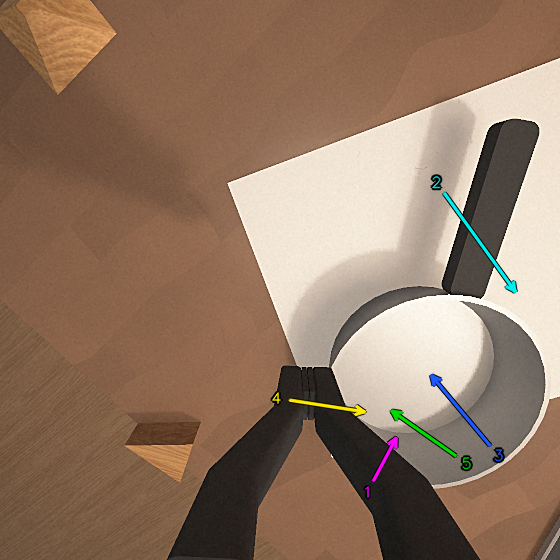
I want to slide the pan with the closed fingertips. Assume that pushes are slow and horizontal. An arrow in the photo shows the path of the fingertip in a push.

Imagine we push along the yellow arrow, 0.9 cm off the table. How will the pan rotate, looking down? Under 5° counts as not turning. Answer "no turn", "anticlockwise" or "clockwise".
anticlockwise
